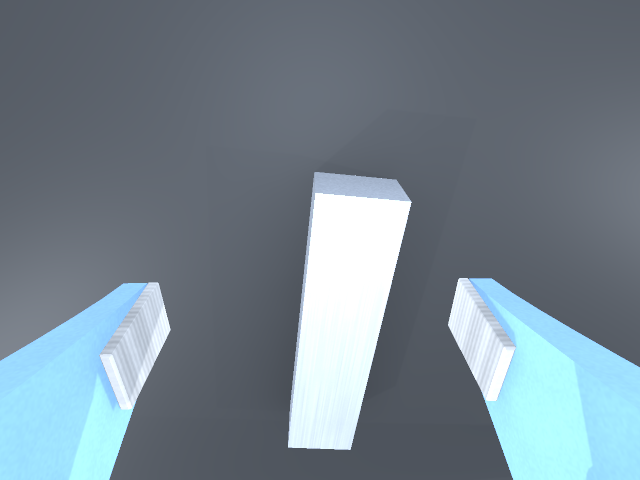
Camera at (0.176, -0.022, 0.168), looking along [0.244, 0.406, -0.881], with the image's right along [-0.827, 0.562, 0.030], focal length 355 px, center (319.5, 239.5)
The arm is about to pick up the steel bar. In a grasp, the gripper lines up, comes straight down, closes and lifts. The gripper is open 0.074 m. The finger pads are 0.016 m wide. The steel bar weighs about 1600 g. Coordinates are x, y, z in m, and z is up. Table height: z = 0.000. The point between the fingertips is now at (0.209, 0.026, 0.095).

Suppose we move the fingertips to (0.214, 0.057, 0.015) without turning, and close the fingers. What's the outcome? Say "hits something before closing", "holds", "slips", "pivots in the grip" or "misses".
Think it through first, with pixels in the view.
Open fingertips: (260, 248) and (409, 246)
Their height above the table: 0.015 m
Way in: clear.
The fingers overlap it by 0.014 m from their tips.
Width at the pads: 0.041 m
Once gripped, the pads press on it head-on.
Weight: about 1600 g
Center of mass: (335, 331), 0.056 m horizontally from the middle of where it's gripped
That's more twist than the pads can resist.
Answer: pivots in the grip

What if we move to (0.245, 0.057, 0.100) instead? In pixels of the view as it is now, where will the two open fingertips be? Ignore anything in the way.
(148, 437) and (391, 431)

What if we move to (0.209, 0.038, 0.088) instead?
(206, 319) and (461, 315)

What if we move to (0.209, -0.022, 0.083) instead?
(29, 137) and (349, 136)

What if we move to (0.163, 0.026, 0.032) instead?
(311, 144) and (503, 144)
